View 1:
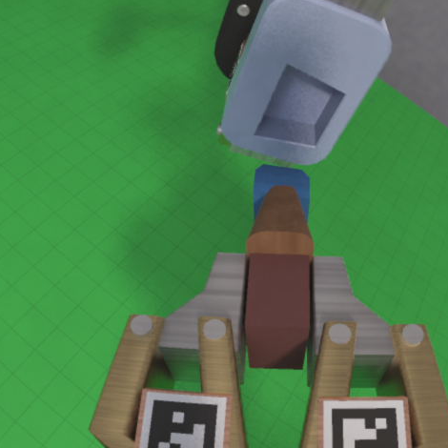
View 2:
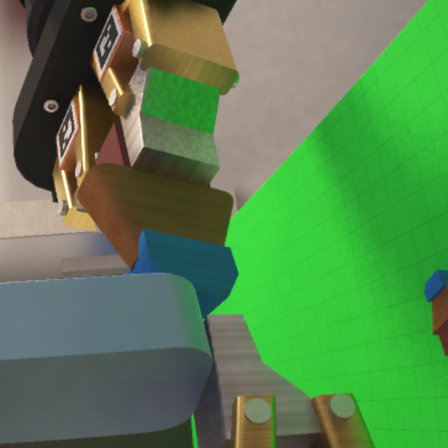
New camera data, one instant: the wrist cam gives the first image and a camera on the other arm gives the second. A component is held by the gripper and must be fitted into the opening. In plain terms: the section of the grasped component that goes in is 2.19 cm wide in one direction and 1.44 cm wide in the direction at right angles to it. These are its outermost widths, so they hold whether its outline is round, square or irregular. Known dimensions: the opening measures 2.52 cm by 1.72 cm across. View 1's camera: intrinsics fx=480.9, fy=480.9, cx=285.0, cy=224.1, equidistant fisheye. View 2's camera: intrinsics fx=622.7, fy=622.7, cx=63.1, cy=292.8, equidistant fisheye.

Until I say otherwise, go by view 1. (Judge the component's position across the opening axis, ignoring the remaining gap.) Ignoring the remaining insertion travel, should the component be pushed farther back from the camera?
No.
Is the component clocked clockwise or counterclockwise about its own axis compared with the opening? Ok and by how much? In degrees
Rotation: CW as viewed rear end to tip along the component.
counterclockwise, 19 degrees
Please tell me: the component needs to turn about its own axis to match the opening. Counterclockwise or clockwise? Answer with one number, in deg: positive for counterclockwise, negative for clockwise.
-19
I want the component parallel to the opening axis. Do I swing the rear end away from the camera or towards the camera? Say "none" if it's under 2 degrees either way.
none
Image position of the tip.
(282, 184)
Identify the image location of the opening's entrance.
(300, 112)
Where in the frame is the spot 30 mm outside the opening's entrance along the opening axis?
(299, 195)
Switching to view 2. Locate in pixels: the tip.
(184, 306)
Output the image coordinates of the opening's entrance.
(90, 333)
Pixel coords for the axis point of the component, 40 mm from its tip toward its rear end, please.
(152, 178)
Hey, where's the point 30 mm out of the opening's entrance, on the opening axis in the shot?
(76, 222)
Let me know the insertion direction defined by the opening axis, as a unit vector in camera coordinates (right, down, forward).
[0.08, 0.79, -0.60]
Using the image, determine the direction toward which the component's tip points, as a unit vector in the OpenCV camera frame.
[0.08, 0.79, -0.61]
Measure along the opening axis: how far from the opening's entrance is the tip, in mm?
7 mm
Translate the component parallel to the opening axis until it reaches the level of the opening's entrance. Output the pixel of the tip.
(191, 334)
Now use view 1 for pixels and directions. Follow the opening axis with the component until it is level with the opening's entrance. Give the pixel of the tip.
(283, 167)
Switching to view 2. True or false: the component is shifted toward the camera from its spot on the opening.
False
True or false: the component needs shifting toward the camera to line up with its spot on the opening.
True
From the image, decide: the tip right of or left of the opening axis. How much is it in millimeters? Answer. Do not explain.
right, 20 mm
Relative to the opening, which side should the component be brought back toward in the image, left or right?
Left
